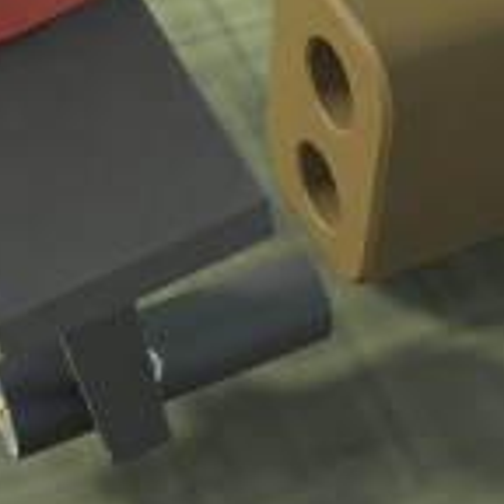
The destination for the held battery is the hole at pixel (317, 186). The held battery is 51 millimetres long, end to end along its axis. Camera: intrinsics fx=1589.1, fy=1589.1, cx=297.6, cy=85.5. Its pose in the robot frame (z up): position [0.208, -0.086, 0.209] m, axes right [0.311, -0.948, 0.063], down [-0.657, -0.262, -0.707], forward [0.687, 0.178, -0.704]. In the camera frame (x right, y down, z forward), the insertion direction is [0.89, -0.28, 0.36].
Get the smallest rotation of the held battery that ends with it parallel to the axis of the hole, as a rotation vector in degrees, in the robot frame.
[0, 0, -1]
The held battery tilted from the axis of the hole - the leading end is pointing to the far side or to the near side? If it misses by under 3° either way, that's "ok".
ok
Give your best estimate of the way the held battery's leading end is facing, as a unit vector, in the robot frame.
[0.71, -0.70, 0.01]
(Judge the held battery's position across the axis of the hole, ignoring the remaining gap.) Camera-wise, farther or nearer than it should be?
Nearer
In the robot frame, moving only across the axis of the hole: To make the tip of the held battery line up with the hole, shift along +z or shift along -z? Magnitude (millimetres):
0.6 mm +z
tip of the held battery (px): (312, 294)
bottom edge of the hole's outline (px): (332, 229)
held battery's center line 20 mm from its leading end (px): (193, 339)
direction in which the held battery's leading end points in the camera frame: [0.89, -0.29, 0.36]
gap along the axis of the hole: 10.6 mm
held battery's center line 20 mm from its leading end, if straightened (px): (192, 338)
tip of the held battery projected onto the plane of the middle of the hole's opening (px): (372, 272)
